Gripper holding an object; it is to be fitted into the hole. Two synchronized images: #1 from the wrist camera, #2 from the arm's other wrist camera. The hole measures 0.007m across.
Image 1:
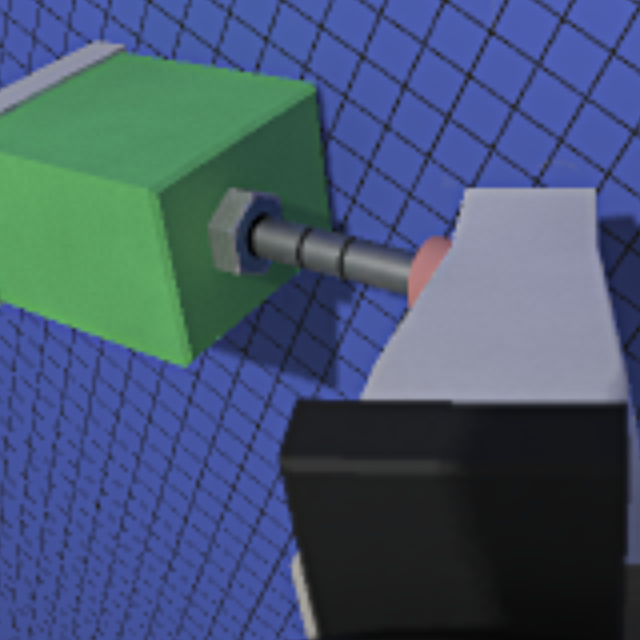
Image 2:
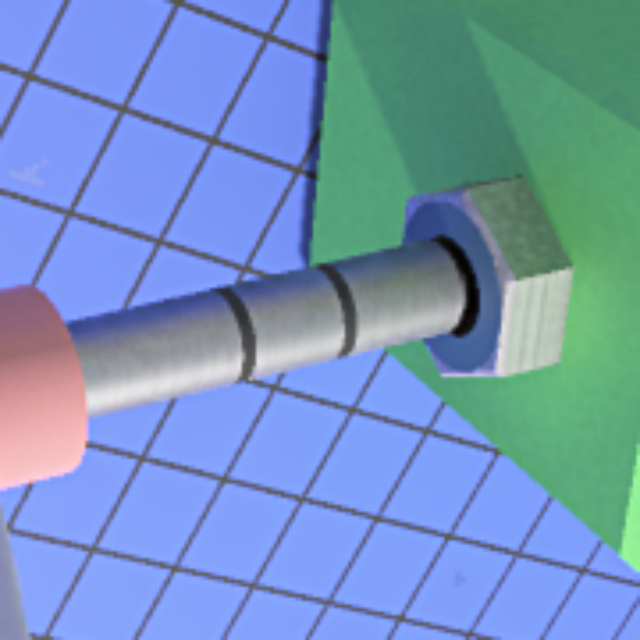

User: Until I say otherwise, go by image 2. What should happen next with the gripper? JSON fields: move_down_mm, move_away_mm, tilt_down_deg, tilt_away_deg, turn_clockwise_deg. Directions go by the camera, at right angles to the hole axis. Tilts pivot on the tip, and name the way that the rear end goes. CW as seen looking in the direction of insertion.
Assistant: {"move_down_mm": 0.2, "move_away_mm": 0.0, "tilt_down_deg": 0, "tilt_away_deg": 0, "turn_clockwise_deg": 0}
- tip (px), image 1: x=261, y=235
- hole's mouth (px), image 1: x=260, y=235
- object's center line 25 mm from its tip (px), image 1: x=399, y=270
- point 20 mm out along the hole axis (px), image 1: x=368, y=262
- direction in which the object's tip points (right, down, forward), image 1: [-0.92, -0.20, 0.34]
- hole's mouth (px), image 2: x=450, y=286
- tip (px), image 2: x=447, y=283
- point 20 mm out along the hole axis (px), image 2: x=187, y=348
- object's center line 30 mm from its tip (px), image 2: x=43, y=378
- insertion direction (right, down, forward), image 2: [0.92, -0.20, 0.34]
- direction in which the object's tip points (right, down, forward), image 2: [0.92, -0.20, 0.34]
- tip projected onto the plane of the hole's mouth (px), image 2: x=449, y=283
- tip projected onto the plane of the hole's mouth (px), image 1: x=261, y=235
